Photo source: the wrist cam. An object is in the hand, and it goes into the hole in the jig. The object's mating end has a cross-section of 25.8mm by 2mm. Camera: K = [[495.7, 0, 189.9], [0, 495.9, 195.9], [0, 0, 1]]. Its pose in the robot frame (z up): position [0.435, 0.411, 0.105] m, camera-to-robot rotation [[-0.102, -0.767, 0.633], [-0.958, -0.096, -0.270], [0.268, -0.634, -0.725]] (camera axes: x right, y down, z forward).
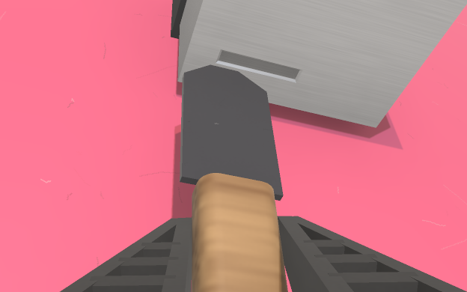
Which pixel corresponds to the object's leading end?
(223, 69)
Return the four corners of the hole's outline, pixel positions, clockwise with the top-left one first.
(222, 52), (300, 71), (295, 80), (218, 61)
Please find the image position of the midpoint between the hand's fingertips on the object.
(234, 228)
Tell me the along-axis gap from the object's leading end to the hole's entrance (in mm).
11
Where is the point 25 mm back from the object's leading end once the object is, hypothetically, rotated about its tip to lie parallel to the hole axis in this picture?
(227, 122)
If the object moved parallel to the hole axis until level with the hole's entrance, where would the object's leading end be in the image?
(222, 48)
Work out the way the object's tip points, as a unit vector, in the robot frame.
[0.99, -0.11, 0.00]
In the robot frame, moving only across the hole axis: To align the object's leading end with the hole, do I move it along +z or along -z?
-z
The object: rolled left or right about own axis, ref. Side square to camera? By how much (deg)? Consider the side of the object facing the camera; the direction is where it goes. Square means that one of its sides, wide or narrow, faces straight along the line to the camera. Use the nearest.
21° right
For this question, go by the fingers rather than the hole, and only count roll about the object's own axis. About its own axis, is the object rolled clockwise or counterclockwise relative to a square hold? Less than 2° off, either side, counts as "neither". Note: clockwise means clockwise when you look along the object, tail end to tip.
Clockwise
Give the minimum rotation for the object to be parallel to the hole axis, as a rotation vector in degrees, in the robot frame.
[0, 0, 0]
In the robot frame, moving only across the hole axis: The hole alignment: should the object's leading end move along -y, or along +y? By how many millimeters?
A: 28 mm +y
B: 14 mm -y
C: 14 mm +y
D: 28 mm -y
B
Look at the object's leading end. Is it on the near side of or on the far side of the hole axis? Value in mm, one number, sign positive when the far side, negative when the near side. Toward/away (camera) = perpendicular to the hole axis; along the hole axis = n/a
-9
